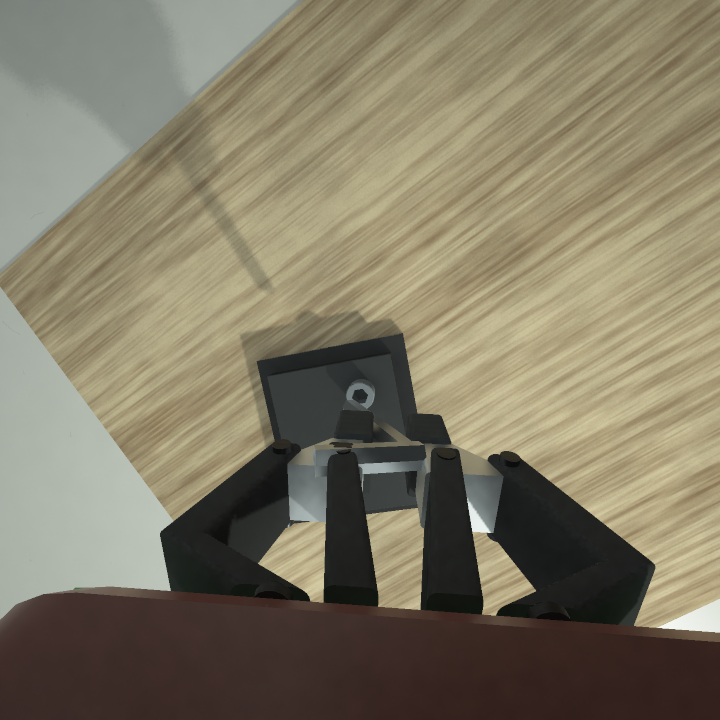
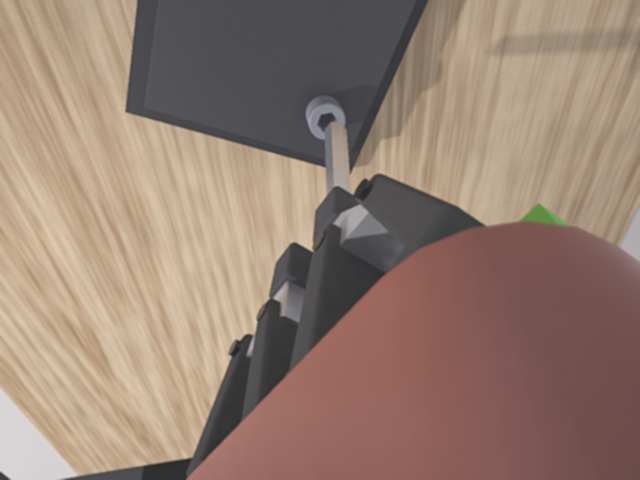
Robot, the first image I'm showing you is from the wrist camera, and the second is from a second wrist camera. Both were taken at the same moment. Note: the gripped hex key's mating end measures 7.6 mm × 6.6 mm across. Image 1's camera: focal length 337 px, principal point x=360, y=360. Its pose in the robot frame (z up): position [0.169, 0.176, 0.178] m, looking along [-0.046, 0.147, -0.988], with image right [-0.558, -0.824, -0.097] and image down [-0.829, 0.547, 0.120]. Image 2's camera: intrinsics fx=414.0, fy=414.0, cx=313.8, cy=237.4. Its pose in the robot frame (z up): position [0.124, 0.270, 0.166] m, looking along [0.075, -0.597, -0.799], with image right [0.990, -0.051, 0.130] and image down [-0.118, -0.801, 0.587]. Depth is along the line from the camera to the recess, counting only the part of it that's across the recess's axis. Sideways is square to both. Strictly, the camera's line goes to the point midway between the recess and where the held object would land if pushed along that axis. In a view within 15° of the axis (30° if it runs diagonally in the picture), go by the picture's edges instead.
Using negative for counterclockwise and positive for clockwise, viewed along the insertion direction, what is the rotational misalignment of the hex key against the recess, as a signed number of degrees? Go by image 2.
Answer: +13°
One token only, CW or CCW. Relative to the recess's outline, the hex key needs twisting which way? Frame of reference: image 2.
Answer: CCW
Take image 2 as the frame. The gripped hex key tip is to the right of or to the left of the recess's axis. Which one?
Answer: right
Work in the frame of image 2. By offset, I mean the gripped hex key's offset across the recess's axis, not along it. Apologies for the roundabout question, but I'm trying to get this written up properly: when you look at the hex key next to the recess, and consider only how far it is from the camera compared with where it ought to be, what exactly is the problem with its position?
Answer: It's too close to the camera
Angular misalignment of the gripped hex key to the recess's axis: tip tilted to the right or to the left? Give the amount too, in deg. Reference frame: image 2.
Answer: 14° right
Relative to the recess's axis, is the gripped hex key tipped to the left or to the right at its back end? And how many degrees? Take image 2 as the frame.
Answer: 14° left
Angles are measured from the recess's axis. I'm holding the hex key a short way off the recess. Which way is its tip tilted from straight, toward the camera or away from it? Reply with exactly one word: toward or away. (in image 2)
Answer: toward
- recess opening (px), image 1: x=359, y=396
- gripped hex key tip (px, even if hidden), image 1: x=350, y=406
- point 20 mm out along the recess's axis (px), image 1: x=355, y=406
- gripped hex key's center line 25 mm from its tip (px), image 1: x=364, y=419
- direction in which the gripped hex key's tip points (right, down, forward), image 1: [-0.24, -0.05, 0.97]
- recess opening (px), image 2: x=327, y=122
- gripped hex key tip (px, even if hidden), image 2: x=335, y=128
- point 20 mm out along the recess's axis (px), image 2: x=336, y=143
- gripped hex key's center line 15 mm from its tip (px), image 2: x=337, y=159
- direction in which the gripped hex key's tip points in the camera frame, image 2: [-0.01, -0.82, 0.57]
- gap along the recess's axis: 15.1 mm
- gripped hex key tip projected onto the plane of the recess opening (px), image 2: x=328, y=113
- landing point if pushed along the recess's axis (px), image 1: x=353, y=399
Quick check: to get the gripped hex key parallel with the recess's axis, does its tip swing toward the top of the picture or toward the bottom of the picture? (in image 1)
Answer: up
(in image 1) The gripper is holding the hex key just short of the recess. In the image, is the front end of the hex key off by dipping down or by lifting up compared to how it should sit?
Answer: down
